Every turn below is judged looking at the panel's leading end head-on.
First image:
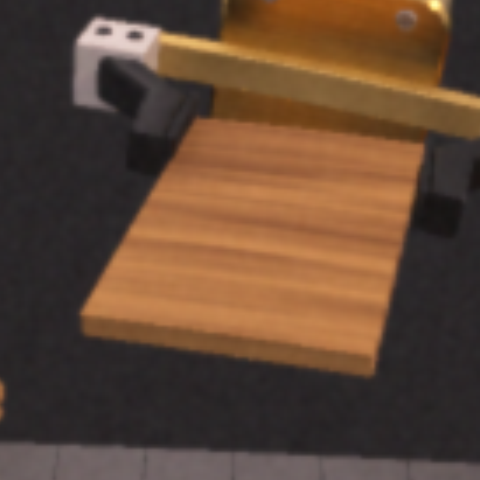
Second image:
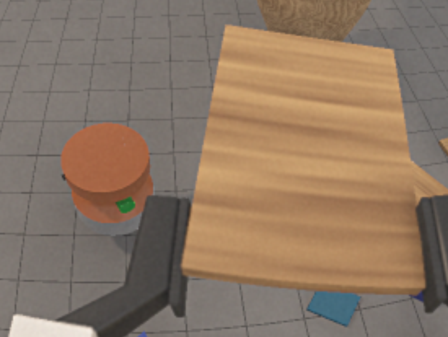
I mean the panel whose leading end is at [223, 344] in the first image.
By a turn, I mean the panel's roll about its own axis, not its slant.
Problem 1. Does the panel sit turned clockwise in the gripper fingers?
no
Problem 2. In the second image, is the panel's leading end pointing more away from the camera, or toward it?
away
